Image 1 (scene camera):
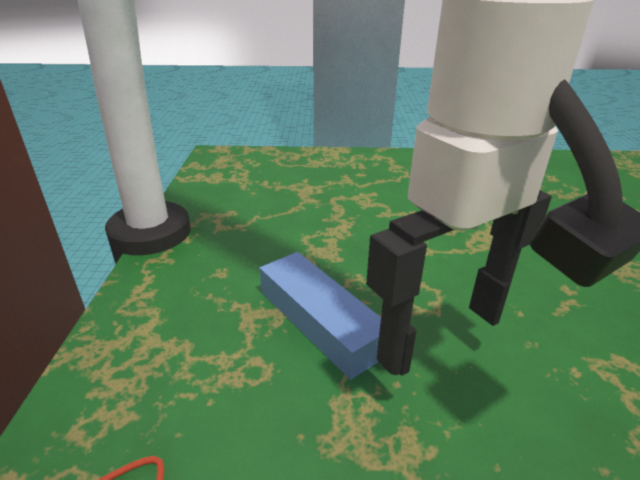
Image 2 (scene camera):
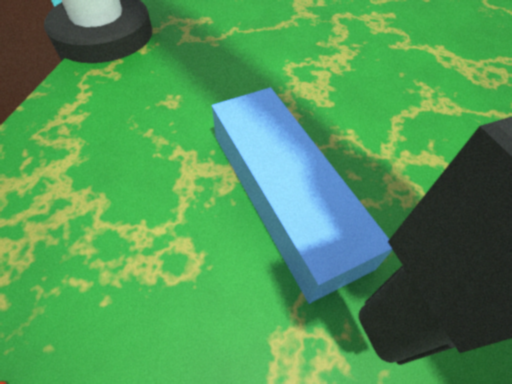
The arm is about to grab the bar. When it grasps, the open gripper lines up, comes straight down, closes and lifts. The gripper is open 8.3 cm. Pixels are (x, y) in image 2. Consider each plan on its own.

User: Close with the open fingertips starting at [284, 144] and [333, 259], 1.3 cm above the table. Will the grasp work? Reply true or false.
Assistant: false

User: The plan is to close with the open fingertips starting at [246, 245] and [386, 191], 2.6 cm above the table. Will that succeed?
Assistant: Yes.

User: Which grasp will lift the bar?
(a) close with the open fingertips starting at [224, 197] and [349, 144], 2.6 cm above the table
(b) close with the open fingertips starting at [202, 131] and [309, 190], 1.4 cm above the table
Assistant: (a)

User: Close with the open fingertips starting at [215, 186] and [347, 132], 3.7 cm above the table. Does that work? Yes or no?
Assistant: No

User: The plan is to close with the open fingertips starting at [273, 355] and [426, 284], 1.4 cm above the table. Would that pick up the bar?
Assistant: No.

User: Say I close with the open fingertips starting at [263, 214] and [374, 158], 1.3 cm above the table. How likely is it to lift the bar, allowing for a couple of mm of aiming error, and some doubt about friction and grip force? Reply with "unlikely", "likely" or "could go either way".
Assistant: could go either way
